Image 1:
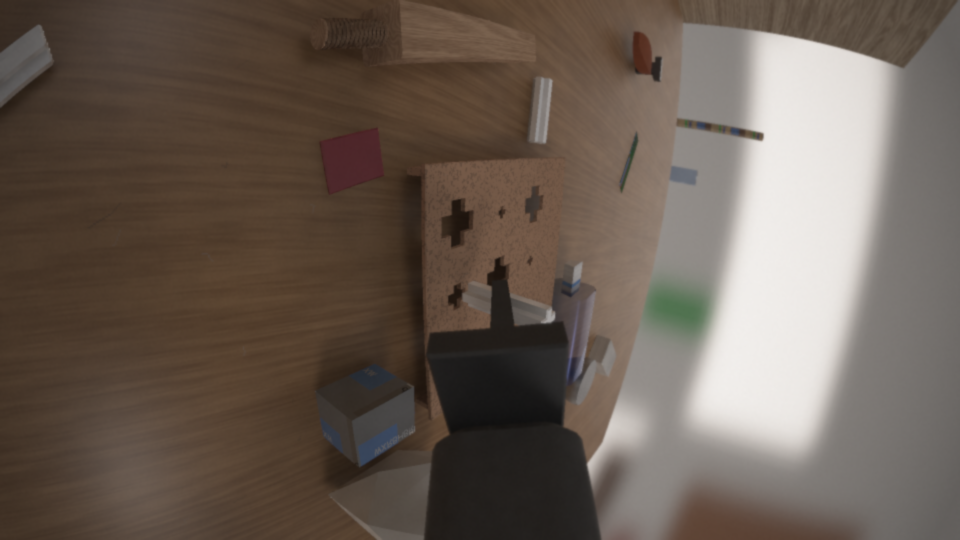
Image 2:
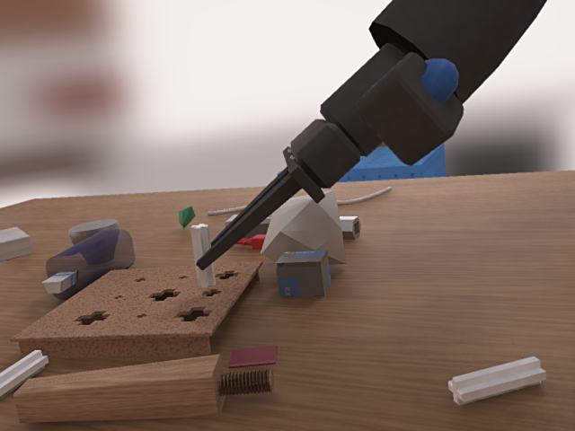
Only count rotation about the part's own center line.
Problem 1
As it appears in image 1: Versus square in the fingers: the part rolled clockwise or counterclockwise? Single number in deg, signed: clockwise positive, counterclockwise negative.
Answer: 12.7
